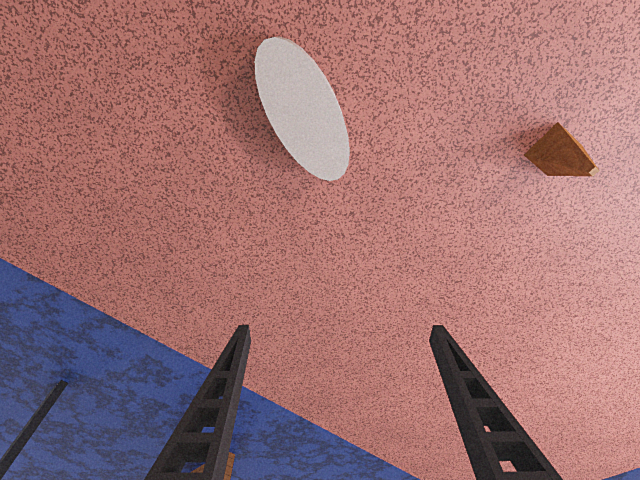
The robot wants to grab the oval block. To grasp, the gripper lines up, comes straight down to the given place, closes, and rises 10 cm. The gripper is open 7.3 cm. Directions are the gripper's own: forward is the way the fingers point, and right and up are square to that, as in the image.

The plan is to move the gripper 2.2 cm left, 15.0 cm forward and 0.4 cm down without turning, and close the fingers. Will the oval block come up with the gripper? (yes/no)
no
